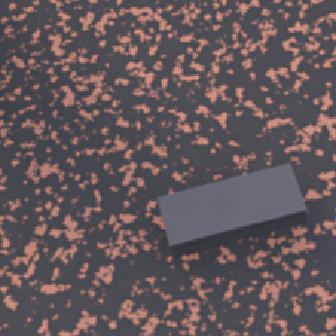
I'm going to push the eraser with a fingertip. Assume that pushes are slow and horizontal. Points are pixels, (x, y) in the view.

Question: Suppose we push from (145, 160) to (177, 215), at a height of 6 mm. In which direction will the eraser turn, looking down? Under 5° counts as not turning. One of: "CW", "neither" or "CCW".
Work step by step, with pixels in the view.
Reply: In the view, it goes mostly down.
The center of mass is at (232, 210).
The push's line passes left of the center of mass.
Pushing down, left of the center of mass, turns it counterclockwise.
Answer: CCW
